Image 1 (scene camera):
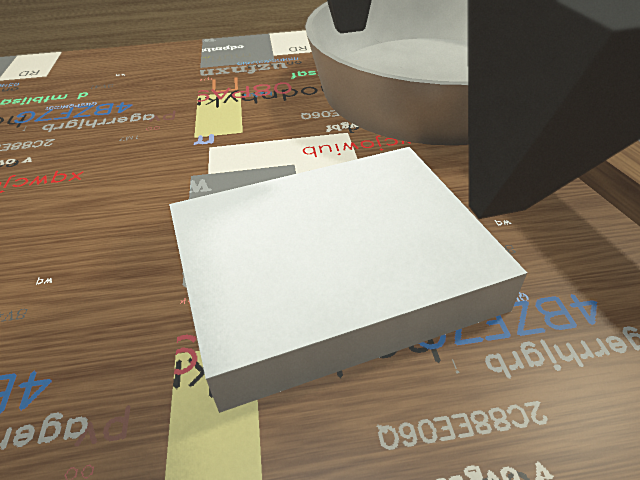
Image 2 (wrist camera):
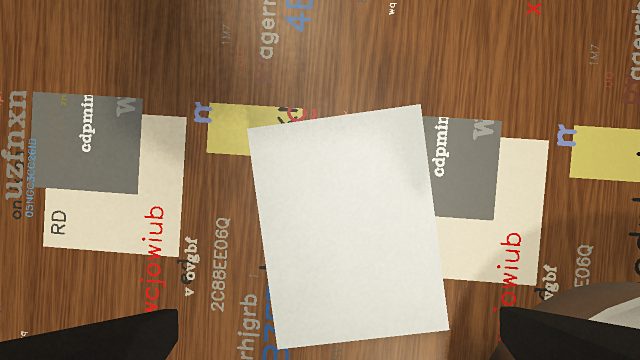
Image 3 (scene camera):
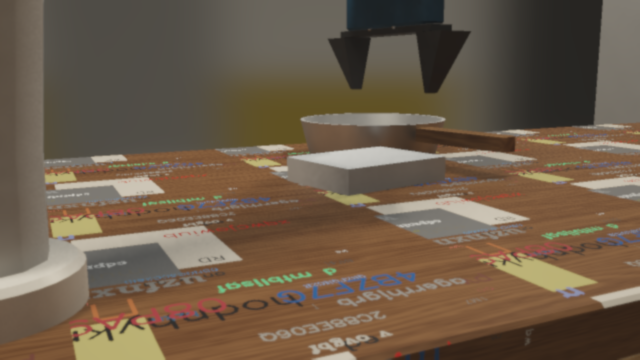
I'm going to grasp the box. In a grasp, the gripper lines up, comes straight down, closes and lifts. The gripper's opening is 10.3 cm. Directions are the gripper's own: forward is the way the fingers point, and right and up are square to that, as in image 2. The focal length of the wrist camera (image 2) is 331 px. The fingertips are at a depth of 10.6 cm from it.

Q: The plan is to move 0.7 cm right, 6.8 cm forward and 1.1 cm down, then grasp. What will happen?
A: It's held firmly, and lifts cleanly.

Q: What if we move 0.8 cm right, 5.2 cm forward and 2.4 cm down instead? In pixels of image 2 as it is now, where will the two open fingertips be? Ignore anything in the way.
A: (247, 323) and (463, 321)

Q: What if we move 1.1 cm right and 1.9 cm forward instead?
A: (229, 300) and (503, 298)
